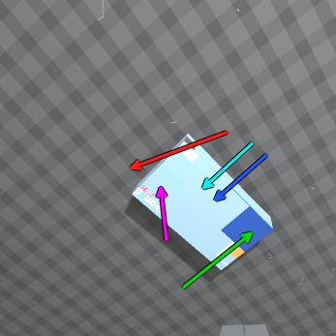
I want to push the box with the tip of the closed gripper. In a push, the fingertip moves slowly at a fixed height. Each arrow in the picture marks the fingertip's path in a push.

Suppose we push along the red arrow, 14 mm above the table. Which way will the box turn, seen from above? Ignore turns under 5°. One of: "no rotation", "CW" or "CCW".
CCW
